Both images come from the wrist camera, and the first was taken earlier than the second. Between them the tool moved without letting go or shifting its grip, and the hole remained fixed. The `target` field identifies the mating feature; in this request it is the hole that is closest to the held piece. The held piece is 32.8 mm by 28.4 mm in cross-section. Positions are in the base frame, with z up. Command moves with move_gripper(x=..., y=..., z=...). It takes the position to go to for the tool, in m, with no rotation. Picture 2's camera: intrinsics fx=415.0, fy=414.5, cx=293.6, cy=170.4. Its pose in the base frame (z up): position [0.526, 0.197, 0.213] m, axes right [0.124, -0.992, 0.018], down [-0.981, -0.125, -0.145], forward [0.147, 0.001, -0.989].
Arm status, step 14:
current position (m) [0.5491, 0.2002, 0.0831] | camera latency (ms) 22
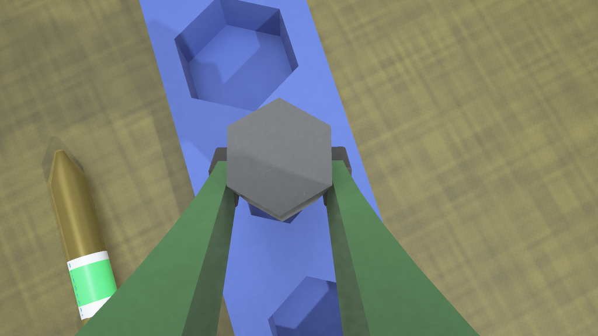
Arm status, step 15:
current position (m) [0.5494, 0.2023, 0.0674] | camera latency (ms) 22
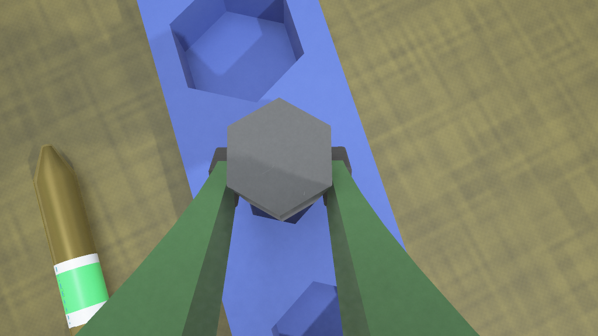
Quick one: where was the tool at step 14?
[0.5491, 0.2002, 0.0831]

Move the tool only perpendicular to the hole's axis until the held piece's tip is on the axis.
move_gripper(x=0.5497, y=0.2023, z=0.0674)
